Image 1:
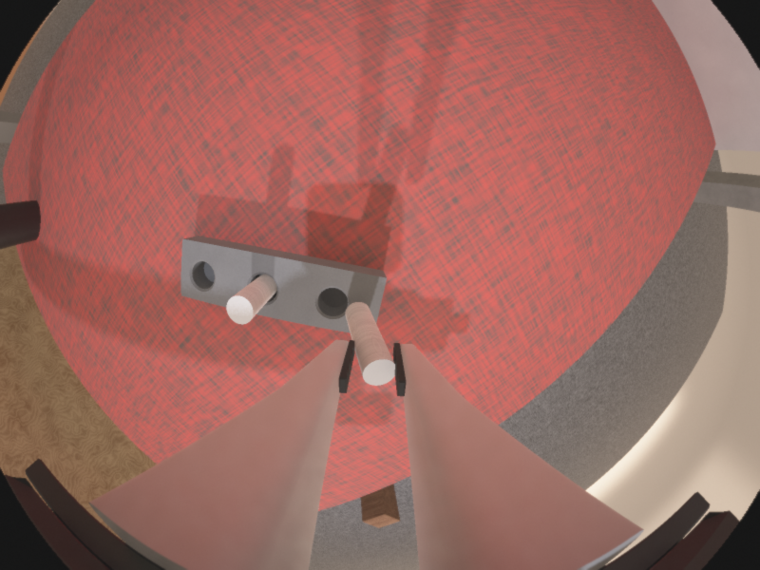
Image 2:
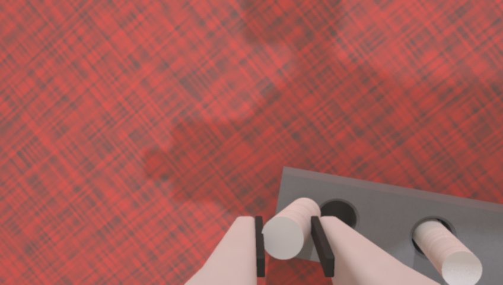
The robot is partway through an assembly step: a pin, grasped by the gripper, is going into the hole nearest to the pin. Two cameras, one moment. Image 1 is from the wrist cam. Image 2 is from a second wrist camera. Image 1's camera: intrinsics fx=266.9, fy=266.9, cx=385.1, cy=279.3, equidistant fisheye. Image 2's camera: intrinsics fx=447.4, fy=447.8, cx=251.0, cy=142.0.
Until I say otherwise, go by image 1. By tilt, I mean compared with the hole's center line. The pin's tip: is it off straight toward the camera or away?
Toward, by 6.2°.
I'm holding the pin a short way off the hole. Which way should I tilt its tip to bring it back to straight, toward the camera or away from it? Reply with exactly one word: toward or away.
away
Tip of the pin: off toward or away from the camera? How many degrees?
Toward, 6.2°
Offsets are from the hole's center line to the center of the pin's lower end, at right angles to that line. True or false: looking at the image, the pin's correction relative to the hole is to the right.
False
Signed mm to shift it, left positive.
13.0 mm
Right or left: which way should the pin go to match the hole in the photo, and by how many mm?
Left, 13.0 mm
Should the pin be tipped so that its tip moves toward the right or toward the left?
Its tip should move toward the right.
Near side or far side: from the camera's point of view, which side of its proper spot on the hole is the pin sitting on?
Far side
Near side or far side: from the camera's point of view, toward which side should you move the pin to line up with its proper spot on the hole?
Near side
